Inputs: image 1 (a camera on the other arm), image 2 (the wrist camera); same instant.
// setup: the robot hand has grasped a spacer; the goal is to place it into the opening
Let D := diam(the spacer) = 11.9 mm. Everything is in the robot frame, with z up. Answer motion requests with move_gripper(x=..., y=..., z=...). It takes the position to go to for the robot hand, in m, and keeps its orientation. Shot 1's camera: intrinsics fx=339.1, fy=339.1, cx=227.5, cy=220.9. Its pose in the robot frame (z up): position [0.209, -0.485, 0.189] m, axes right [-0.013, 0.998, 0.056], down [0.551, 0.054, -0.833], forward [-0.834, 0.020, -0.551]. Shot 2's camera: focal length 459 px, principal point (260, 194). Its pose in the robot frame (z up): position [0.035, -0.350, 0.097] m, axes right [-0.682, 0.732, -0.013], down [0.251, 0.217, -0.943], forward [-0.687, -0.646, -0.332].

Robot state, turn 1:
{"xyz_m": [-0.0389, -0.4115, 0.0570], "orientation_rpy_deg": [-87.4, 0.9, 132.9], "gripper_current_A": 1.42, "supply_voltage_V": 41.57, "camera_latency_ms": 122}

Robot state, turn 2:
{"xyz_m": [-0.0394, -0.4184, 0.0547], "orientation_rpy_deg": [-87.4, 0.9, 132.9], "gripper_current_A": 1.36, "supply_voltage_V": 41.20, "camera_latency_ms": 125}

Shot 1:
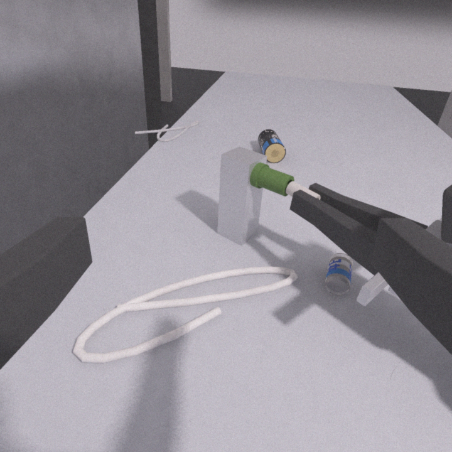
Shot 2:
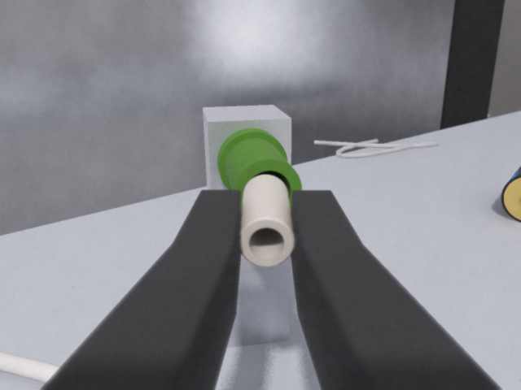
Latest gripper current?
1.36 A
